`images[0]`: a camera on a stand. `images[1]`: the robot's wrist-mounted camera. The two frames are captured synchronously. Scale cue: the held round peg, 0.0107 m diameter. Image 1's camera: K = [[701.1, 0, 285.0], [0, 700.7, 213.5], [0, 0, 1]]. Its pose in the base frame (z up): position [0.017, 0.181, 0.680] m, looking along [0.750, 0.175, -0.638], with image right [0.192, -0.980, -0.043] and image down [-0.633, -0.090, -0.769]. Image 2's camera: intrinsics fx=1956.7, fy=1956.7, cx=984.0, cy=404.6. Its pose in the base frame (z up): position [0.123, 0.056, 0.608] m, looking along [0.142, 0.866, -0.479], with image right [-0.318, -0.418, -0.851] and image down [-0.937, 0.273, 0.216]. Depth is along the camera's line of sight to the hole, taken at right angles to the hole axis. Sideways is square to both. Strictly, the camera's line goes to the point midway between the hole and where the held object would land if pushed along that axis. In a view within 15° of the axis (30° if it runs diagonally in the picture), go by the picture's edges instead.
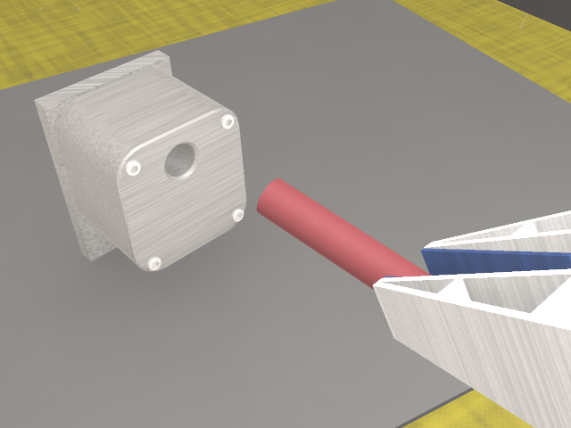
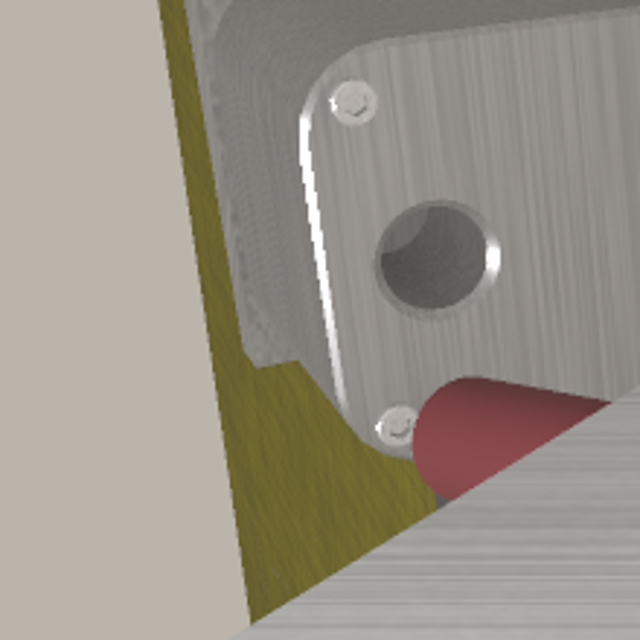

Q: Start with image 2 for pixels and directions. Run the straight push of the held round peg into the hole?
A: No. Swing the held round peg's tail end 13 degrees left and 11 degrees toward the bottom of the picture, pivoting on its tip. Move the held round peg 11 mm right and 1 mm toward the top of the picture. Then push it straight in.
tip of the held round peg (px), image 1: (269, 195)
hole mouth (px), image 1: (182, 161)
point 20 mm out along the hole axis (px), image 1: (222, 189)
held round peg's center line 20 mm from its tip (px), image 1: (331, 236)
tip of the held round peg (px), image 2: (470, 439)
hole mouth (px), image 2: (438, 261)
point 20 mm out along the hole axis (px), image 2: (502, 321)
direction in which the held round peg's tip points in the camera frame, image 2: [-0.69, -0.11, 0.71]
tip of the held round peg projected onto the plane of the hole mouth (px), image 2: (333, 286)
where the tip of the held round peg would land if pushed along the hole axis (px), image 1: (175, 132)
